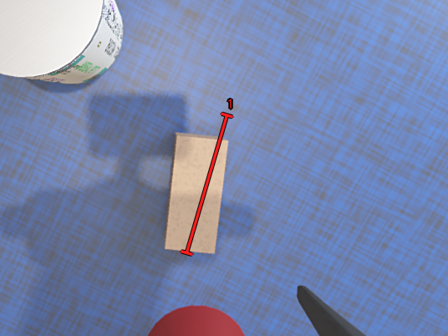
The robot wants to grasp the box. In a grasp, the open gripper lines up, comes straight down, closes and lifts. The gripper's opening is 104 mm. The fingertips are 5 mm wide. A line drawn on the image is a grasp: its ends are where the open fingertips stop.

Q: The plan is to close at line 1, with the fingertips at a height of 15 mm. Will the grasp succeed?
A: Yes
